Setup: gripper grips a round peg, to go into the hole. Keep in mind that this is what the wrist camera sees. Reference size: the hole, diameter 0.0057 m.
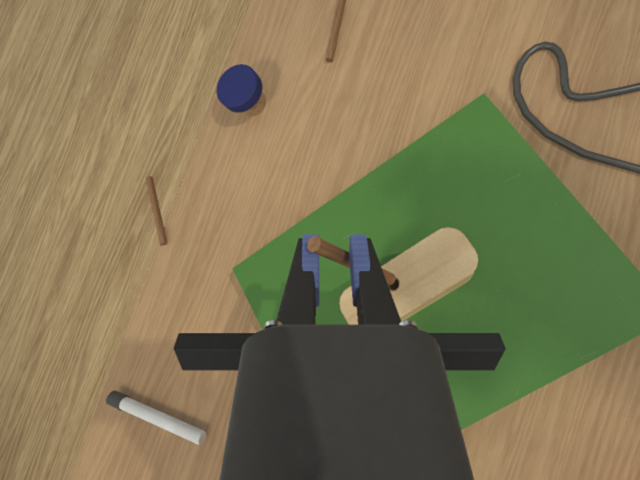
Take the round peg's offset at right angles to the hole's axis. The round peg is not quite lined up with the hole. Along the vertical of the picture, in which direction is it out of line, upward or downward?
Upward
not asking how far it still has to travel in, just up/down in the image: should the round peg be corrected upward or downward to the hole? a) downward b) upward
a
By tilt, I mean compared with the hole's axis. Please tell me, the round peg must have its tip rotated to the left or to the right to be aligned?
To the left.
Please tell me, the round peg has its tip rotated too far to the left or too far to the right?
Too far to the right.
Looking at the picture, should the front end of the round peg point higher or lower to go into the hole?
higher
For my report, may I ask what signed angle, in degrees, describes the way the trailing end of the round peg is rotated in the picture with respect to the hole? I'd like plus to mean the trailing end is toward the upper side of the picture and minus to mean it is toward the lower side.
+8°
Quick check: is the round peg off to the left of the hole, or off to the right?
It's off to the left.
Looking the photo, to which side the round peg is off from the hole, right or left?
Left
